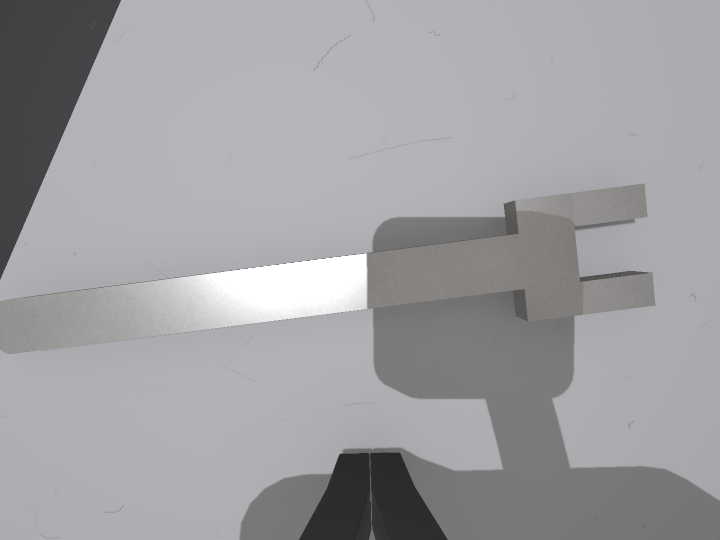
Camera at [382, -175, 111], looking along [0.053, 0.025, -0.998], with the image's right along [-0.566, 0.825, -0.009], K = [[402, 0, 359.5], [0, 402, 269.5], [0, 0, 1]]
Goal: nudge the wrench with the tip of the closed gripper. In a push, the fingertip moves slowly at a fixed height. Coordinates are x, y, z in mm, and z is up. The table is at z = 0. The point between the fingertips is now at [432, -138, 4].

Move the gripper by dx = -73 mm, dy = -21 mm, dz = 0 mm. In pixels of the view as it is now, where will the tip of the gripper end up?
[461, 206]

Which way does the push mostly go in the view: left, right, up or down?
up

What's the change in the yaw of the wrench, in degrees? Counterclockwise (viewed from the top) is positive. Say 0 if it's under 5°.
16

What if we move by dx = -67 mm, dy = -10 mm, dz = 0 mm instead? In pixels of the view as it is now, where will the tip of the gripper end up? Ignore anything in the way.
[482, 247]
